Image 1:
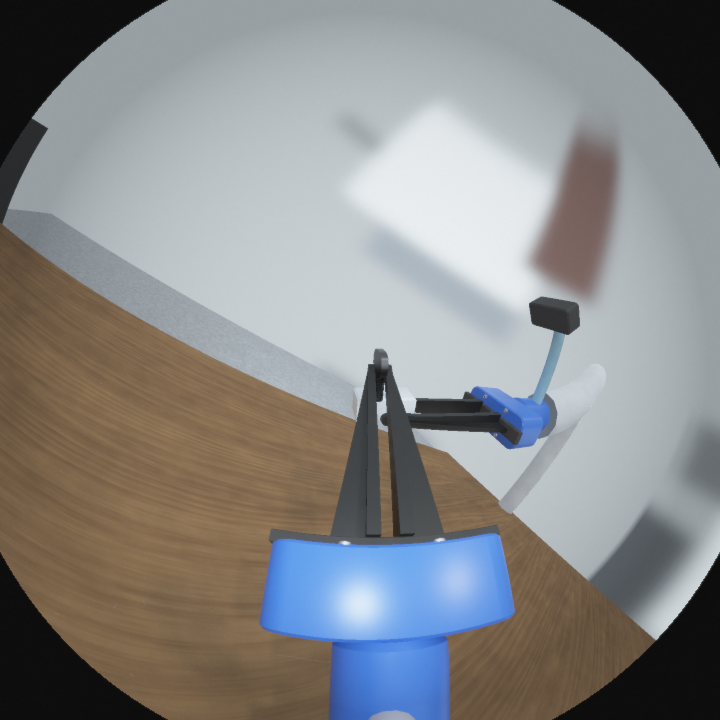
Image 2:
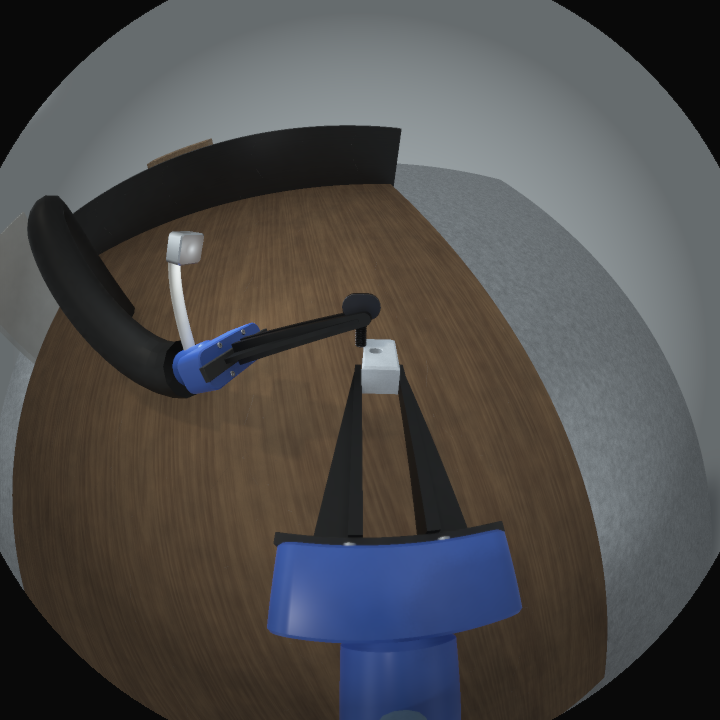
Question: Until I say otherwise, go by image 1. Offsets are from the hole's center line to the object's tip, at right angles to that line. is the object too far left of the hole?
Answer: yes
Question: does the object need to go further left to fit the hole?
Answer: no
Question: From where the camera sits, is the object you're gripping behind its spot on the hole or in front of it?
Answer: In front
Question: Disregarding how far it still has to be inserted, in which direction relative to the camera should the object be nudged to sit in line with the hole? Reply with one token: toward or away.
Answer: away
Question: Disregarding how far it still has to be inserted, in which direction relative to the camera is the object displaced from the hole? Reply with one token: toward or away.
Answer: toward
